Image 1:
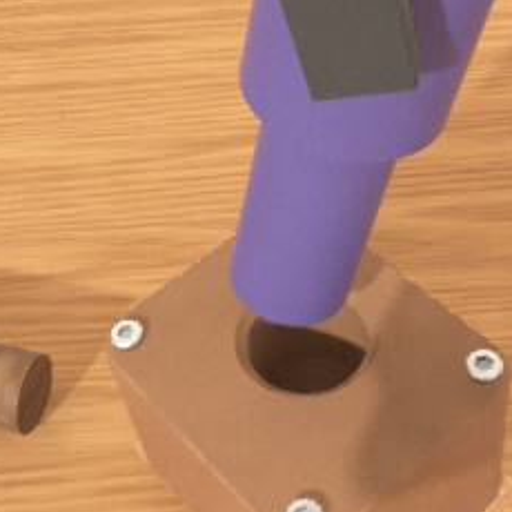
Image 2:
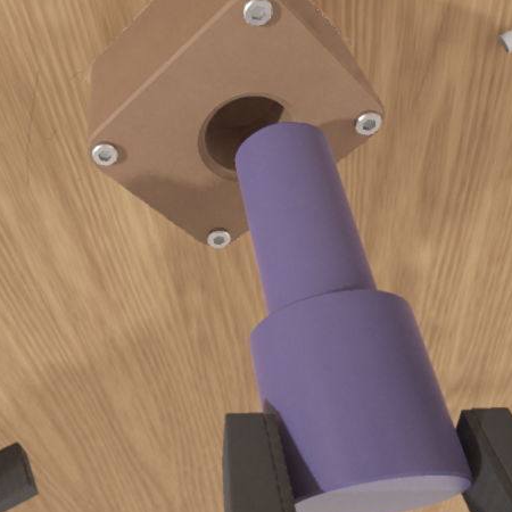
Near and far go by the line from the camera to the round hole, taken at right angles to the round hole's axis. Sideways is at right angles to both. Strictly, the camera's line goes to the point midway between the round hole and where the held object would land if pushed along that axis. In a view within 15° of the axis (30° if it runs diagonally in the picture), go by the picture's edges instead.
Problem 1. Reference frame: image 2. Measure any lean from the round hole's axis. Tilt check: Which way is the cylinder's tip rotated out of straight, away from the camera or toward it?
The tip is rotated 16° toward the camera.
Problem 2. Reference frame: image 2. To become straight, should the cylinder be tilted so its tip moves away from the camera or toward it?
It should be tilted so its tip moves away from the camera.
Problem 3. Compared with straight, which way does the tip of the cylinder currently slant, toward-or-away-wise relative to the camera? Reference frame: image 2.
Toward the camera
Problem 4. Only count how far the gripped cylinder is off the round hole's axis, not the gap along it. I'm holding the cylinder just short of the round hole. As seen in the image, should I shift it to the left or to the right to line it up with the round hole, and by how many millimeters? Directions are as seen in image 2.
To the left, 6 mm
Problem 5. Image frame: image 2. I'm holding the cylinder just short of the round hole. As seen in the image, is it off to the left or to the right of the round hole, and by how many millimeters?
To the right, 6 mm
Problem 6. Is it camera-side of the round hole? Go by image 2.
Yes.
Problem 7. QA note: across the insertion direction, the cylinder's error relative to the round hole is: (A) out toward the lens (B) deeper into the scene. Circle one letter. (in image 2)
A
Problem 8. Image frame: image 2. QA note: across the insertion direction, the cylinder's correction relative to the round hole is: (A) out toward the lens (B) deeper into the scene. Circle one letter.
B
